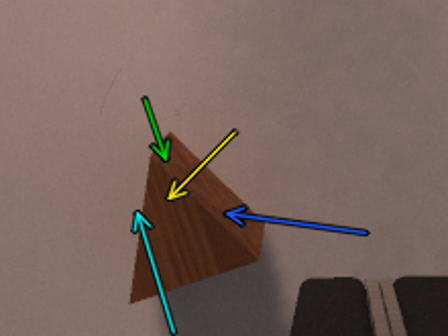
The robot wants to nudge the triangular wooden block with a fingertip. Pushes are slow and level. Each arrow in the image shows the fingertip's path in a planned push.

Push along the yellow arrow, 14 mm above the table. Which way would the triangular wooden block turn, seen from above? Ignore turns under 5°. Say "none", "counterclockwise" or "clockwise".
counterclockwise
